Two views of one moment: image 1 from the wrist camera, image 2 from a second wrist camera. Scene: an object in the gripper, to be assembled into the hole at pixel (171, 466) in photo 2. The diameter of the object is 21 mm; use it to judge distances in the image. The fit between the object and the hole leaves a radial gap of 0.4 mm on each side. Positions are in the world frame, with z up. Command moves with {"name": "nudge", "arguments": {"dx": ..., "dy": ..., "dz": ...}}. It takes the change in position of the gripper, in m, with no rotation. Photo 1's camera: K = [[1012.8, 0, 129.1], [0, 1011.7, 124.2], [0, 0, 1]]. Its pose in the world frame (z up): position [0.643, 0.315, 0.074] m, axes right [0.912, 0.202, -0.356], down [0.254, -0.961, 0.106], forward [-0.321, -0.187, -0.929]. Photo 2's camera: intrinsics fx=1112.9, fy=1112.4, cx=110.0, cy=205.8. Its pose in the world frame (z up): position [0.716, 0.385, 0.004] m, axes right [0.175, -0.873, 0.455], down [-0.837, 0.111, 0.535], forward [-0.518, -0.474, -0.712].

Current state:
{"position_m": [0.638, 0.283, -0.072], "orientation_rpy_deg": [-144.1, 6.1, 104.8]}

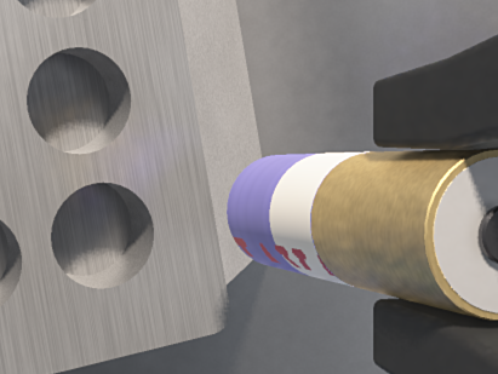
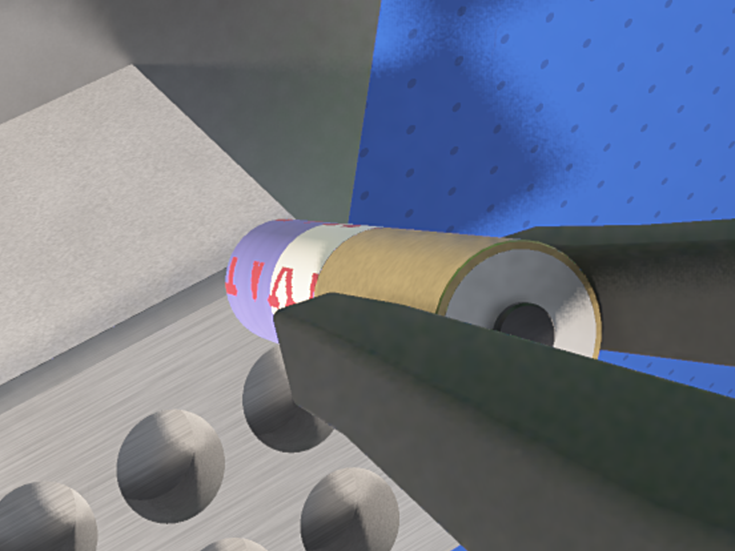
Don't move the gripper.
{"name": "nudge", "arguments": {"dx": 0.000, "dy": 0.000, "dz": 0.000}}
